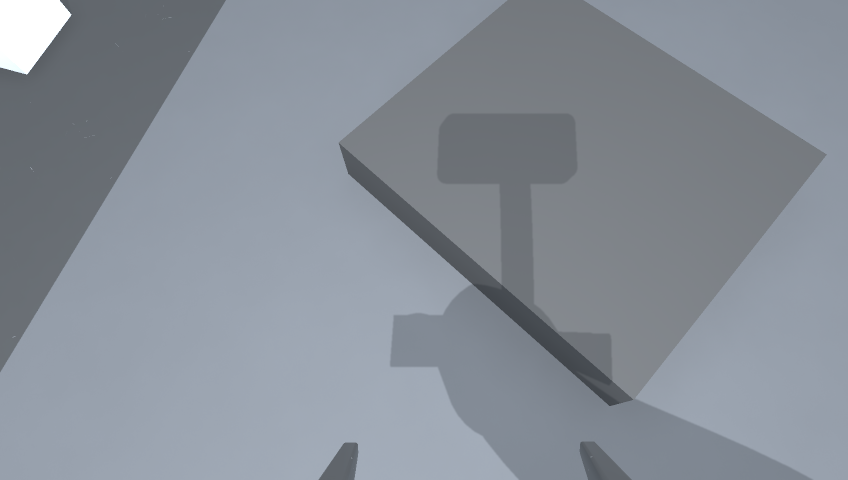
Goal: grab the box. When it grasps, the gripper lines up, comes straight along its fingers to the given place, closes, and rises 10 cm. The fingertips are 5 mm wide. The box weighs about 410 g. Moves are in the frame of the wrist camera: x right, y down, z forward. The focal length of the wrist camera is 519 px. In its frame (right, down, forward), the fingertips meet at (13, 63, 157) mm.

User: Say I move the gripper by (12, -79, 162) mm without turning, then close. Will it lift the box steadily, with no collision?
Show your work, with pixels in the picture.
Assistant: Open fingertips: (411, 213) and (520, 212)
Their height above the table: 21 mm
Way in: a finger hits the box at (528, 226).
Answer: No.

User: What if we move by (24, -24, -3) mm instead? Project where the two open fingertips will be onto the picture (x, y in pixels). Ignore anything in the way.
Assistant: (438, 371) and (665, 369)

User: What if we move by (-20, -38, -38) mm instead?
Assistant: (250, 351) and (543, 349)

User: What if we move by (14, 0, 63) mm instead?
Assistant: (411, 389) and (569, 387)
